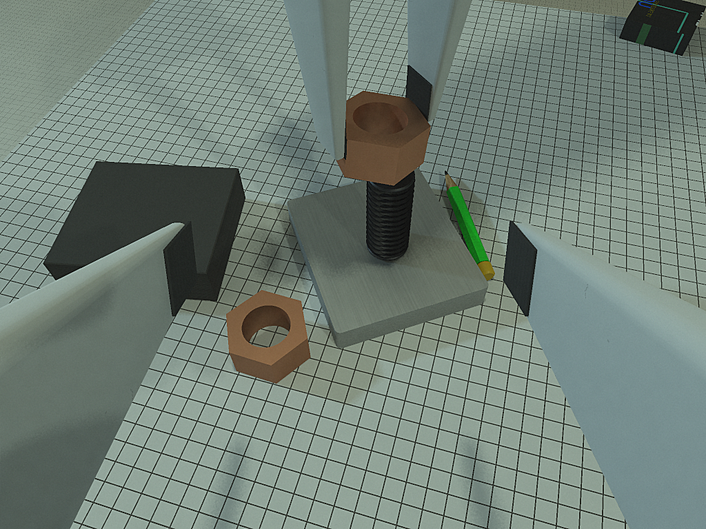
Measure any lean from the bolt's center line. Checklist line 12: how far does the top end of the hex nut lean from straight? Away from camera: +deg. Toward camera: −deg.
5°

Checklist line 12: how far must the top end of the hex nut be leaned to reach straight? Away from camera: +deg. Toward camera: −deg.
-5°

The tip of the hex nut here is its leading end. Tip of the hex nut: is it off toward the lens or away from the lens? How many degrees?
Toward the lens, 5°

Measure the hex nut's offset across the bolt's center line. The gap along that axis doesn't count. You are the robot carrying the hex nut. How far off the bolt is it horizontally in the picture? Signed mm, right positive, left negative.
-7 mm

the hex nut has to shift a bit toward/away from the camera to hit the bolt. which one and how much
away, 1 mm

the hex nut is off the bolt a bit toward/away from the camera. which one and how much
toward, 1 mm

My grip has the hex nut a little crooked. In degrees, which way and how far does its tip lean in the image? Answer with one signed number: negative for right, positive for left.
4°

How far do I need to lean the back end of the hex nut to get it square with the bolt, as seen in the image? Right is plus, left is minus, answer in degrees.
-4°
